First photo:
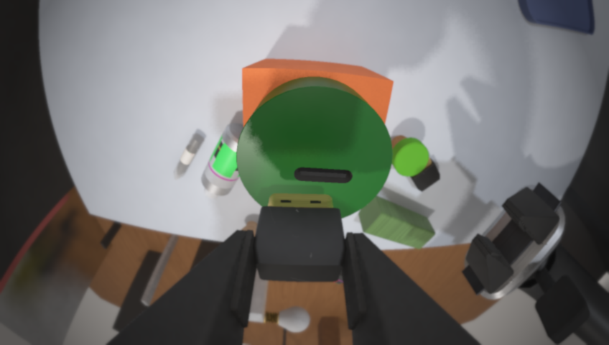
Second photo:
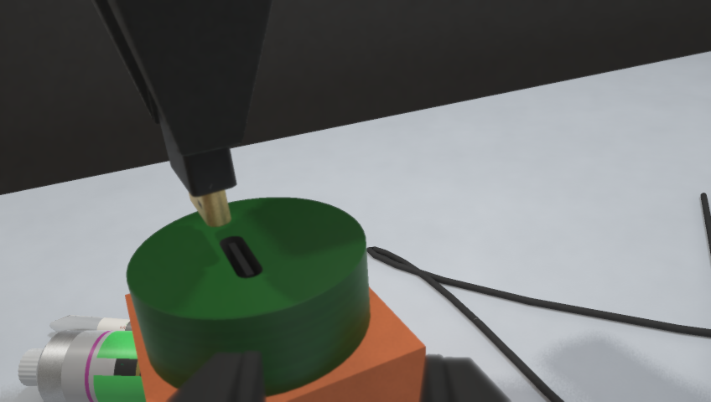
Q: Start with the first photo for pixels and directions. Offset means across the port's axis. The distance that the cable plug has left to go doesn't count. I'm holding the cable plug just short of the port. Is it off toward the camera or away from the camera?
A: It's off away from the camera.

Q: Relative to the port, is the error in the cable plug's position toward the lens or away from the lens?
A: Away from the lens

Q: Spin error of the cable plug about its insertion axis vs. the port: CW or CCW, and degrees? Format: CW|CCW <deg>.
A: CCW 2

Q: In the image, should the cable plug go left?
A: No
